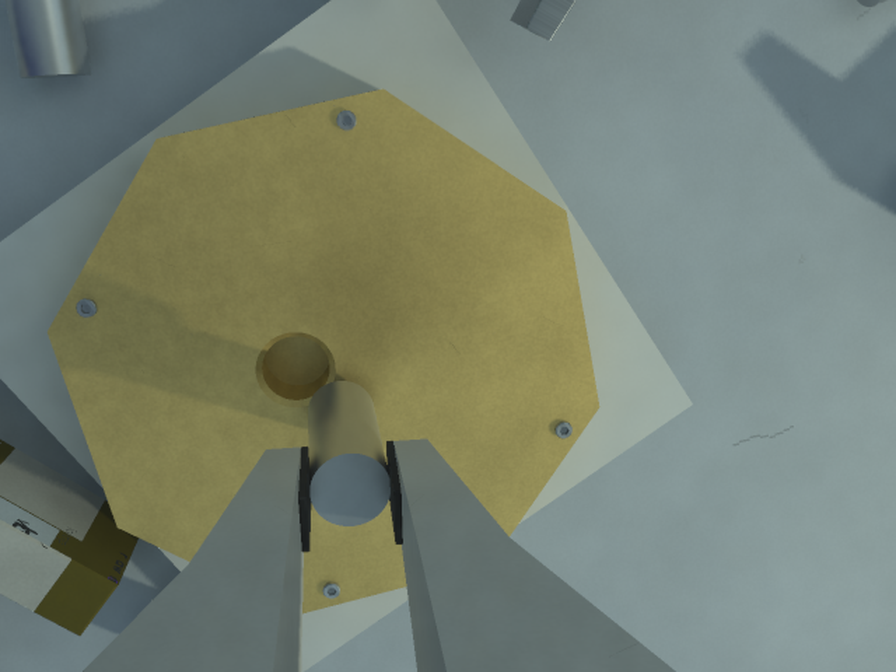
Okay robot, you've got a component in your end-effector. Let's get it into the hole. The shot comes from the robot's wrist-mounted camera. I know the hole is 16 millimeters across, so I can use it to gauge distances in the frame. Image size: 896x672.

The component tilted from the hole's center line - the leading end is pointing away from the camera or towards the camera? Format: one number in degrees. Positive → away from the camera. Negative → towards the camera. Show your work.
If it were straight, the component would be seen about 20° from end-on
It's seen about 22° from end-on
Its rear end leans 22 - 20 = 2° away from the camera, so its leading end points towards the camera
=> -2
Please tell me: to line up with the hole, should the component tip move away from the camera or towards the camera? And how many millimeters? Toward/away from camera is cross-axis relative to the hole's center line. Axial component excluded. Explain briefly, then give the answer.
Leading end at (341, 411), hole at (295, 370)
Gap along the axis ≈ 3.3 mm
Pushed straight in, it lands at (341, 407)
Its miss has a component of 35.5 px away from the camera
Scale that way ≈ 3.97 px/mm
Offset = 35.5 / 3.97 = 8.9 mm
=> towards, 8.9 mm
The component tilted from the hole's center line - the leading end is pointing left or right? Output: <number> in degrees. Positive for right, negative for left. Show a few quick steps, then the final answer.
Leading end at (341, 411)
30 mm back along its center line: (347, 466)
If it were straight, that would be at (343, 462)
The difference has a component of 5.0 px right
At about 4.9 px/mm, that's 5.0 / 4.9 = 1.0 mm
Its rear end leans asin(1.0 / 30) = 2° that way, so its leading end points left
=> -2
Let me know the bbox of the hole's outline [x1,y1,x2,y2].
[261, 337, 329, 402]
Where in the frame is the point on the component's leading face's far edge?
(339, 442)
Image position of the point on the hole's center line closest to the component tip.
(295, 374)
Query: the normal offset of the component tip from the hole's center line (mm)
14.2 mm
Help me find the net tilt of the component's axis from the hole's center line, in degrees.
3 degrees
